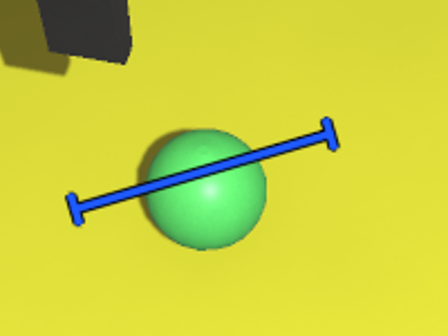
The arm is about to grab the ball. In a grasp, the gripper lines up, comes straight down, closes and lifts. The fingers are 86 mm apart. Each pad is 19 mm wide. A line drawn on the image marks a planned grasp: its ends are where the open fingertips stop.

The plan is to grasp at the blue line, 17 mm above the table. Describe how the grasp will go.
It's held firmly, and lifts cleanly.
